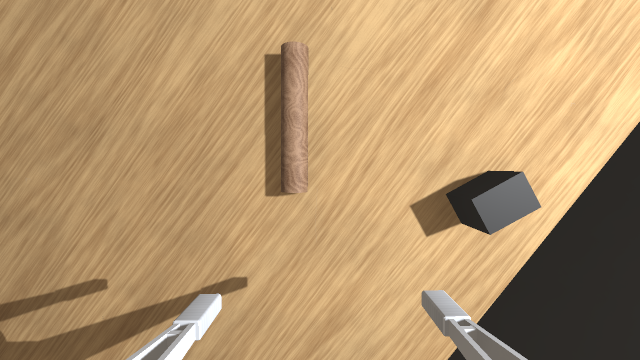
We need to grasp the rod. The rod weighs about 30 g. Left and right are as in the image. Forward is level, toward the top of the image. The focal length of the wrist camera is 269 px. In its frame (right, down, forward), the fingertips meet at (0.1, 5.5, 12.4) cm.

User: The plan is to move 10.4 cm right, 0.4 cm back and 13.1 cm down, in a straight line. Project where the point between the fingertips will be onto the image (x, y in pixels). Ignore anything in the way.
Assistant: (430, 235)

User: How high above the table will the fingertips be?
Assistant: -1.1 cm

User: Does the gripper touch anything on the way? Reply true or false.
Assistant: true
